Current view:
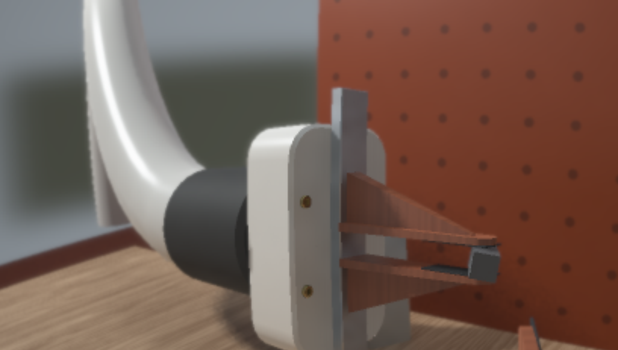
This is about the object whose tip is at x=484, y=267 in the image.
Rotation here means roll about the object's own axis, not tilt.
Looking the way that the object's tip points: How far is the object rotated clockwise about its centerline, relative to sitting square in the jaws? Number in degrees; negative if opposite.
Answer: -9
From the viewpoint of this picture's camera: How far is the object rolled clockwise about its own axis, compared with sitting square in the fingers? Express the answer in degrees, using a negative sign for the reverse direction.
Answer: +9
